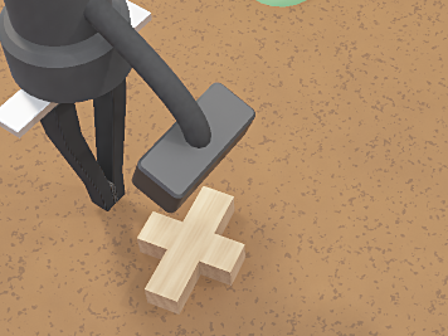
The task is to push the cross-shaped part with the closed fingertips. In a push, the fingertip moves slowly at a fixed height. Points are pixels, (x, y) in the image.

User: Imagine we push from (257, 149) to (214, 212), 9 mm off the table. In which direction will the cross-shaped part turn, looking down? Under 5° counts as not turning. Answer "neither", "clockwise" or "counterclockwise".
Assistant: neither
